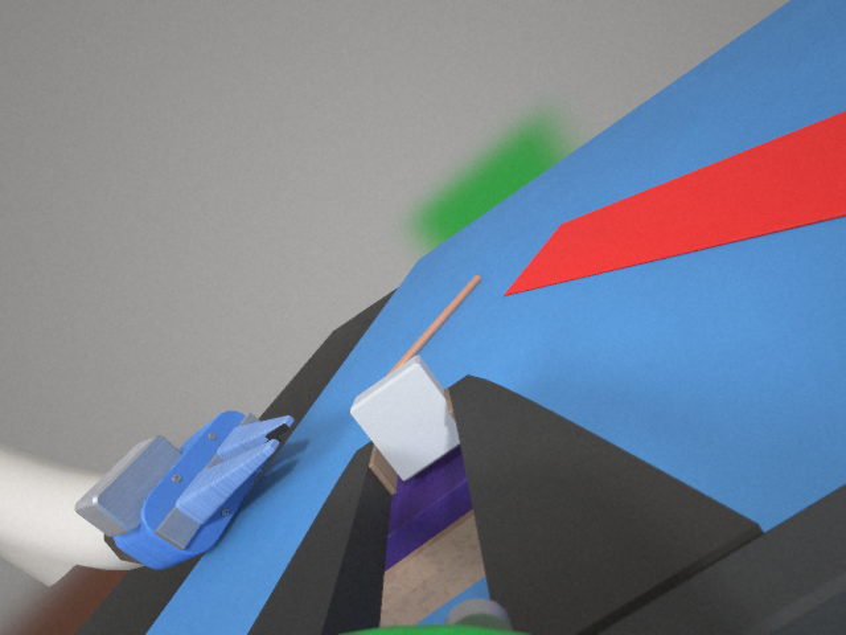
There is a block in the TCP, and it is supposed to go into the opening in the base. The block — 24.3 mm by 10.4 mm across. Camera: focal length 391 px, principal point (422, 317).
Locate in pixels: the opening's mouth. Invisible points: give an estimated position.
(446, 454)
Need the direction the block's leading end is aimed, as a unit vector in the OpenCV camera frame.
[0.58, 0.80, 0.13]
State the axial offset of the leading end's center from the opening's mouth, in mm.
4.0
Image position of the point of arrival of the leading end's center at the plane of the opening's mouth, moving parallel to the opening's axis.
(446, 461)
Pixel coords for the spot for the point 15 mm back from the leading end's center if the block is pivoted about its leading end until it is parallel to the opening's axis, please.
(406, 415)
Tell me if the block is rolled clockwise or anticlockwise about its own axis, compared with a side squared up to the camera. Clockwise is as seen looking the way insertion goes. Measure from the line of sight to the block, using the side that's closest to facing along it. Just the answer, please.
clockwise
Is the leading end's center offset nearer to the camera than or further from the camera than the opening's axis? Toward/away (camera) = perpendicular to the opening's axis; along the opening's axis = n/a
nearer
